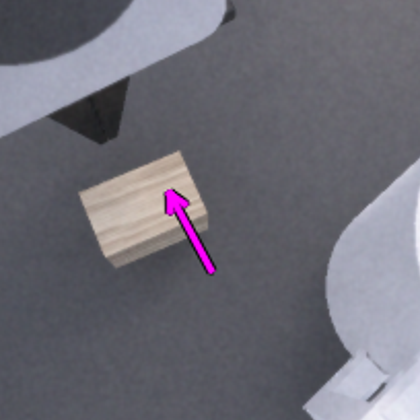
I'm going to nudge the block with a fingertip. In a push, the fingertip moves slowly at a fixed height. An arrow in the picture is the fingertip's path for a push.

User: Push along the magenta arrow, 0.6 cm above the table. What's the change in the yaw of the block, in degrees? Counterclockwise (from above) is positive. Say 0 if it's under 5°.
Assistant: 36
